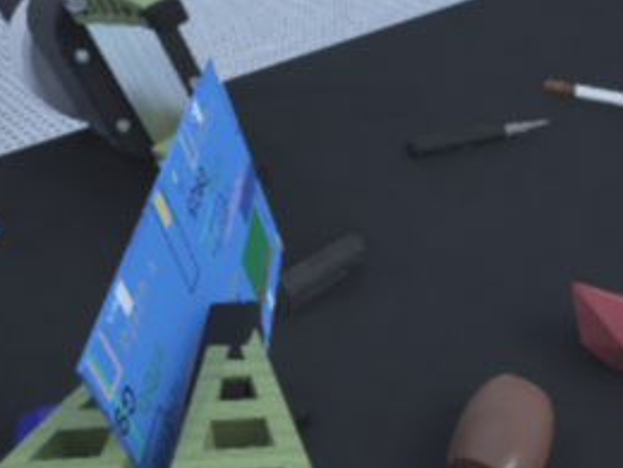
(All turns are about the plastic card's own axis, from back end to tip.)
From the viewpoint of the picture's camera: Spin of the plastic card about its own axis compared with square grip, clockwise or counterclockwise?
Counterclockwise

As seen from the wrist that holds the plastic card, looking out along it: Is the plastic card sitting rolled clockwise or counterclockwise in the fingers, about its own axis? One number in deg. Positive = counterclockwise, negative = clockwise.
11

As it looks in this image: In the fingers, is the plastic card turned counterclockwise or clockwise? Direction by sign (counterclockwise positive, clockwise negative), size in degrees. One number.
11
